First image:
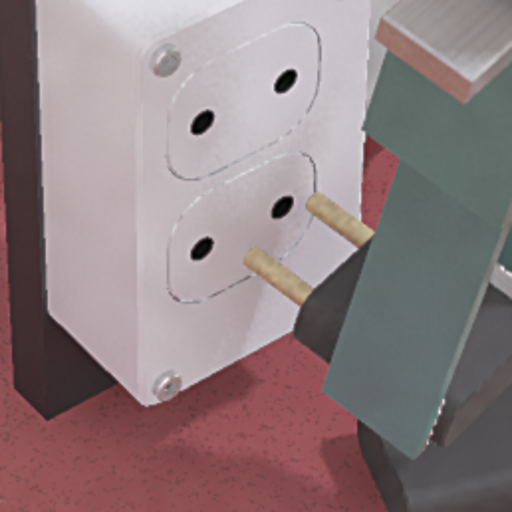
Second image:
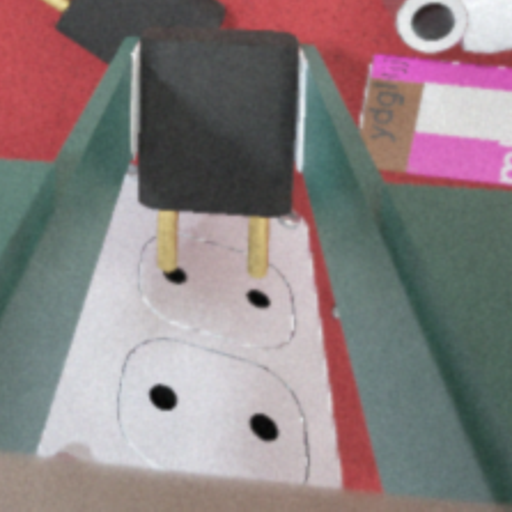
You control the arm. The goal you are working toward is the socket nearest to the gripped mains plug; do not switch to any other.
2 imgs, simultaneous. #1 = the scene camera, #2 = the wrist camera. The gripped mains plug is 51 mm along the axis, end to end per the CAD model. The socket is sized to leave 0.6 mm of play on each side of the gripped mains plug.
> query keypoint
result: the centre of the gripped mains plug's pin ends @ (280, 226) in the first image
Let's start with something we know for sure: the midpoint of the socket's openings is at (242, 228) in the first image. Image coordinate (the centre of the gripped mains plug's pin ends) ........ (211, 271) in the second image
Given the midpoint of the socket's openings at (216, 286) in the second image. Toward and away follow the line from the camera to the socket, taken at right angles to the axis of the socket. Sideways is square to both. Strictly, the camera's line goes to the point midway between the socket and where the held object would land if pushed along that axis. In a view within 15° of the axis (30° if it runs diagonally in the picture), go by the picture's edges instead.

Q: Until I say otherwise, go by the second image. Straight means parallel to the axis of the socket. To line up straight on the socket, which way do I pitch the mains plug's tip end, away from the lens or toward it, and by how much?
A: Away from the lens, 9°

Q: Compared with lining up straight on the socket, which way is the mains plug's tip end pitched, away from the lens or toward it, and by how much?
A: Toward the lens, 9°

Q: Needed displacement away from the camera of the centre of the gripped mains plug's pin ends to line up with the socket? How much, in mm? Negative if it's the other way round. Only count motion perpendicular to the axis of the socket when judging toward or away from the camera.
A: 4.9

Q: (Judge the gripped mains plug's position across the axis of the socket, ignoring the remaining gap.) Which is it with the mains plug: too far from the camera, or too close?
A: Too close to the camera, 4.9 mm.

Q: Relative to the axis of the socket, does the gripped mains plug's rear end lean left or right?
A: Left

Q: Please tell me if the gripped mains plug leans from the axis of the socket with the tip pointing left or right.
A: Right

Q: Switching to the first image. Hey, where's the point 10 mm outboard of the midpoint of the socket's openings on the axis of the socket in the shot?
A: (275, 257)

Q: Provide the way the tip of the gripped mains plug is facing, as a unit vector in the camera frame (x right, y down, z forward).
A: [-0.78, -0.57, 0.24]

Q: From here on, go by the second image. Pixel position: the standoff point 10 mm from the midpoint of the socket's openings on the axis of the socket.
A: (229, 252)

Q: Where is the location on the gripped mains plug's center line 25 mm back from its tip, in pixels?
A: (215, 158)

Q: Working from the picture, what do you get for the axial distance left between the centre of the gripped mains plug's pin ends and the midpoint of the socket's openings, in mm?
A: 7.4

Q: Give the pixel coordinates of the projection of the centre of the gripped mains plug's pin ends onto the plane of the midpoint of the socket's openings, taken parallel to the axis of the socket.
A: (202, 297)

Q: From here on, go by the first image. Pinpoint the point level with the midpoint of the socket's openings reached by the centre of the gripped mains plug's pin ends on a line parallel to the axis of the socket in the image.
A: (256, 204)
